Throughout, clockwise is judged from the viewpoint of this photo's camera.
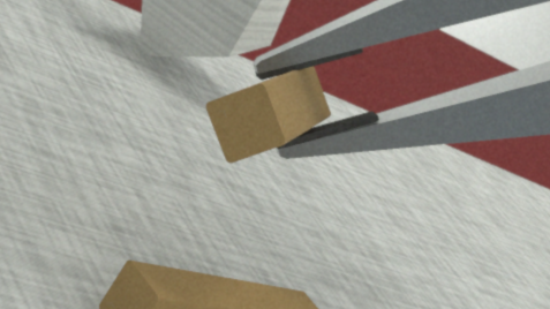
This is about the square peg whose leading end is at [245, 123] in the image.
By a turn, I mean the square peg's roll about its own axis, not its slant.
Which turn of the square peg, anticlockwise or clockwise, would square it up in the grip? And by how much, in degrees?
clockwise, 8°

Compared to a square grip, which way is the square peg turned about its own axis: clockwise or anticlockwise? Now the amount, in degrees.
anticlockwise, 8°
